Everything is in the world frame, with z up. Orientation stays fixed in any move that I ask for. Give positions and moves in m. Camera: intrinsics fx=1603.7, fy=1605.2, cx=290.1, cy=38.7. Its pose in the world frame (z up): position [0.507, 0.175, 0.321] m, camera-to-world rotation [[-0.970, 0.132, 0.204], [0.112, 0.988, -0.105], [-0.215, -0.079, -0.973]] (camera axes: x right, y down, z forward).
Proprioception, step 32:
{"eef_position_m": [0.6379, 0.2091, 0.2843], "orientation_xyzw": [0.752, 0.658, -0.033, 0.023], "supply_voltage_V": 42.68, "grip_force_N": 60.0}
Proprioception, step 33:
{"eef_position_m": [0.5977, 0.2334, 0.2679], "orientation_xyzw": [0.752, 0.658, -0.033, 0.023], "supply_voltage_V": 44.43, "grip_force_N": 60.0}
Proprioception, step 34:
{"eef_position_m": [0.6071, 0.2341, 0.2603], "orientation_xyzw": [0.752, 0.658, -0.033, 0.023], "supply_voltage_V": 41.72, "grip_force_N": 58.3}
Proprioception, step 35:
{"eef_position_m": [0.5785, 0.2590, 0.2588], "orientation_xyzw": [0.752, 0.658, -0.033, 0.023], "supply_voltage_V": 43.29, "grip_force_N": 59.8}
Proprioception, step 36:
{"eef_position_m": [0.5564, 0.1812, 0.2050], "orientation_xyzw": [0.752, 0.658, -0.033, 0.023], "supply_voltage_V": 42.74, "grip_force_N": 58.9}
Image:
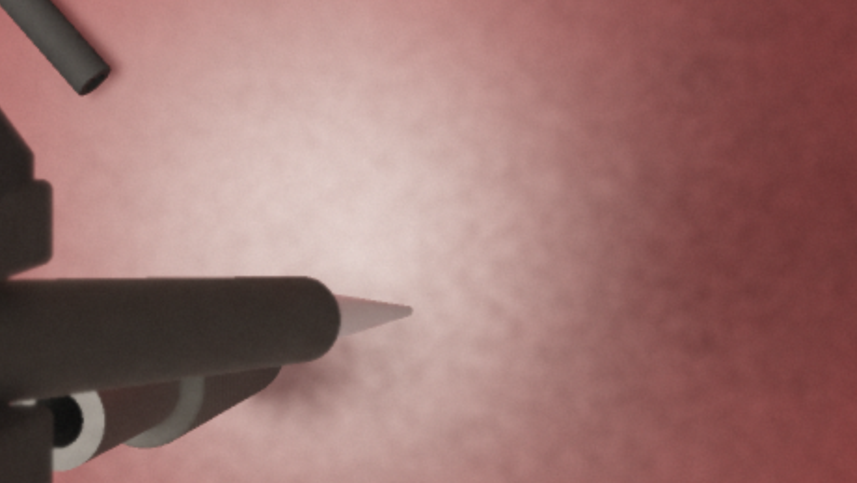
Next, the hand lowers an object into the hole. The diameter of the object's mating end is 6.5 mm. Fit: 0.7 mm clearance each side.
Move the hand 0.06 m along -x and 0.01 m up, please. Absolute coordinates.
[0.4964, 0.1812, 0.2150]
